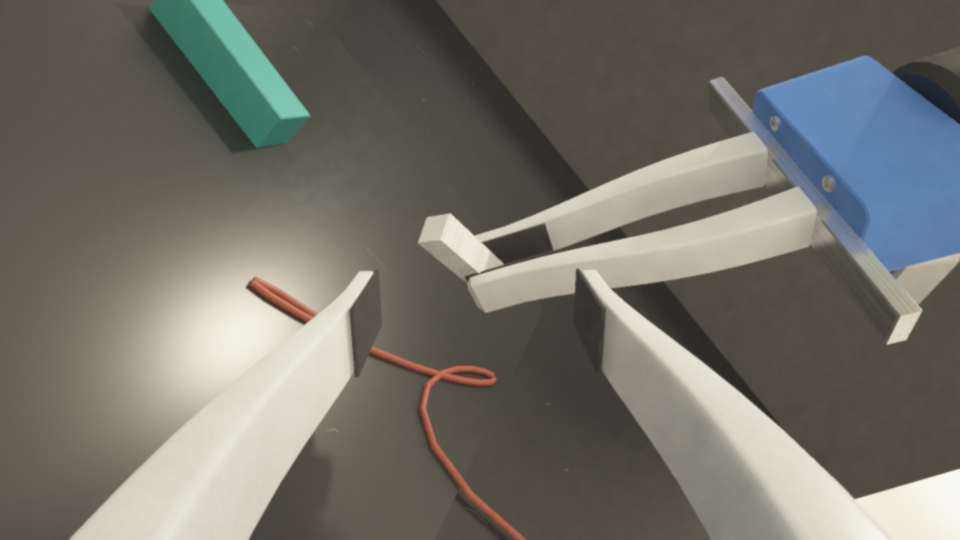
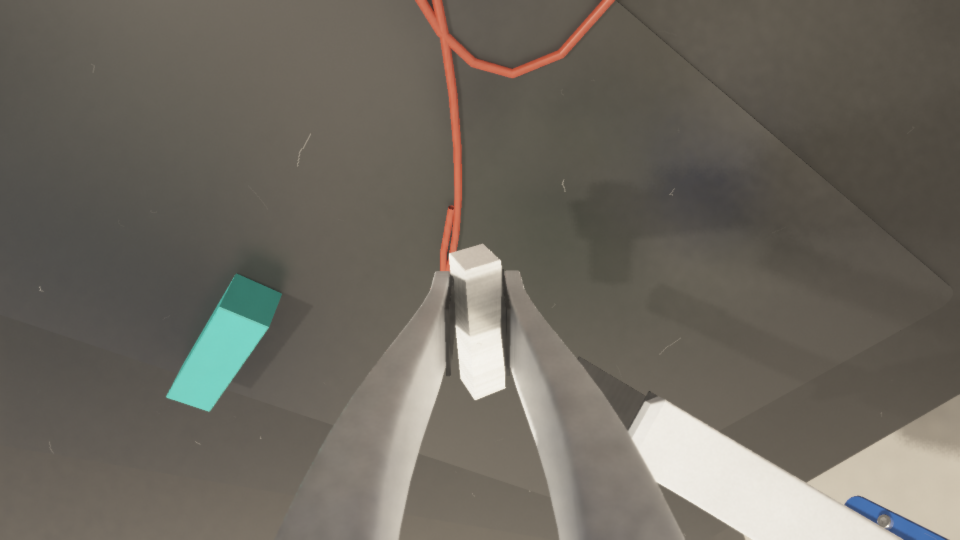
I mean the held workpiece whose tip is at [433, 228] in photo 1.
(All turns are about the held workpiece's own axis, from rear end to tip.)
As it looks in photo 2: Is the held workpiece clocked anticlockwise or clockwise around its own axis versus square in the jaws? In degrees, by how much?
anticlockwise, 25.8 degrees
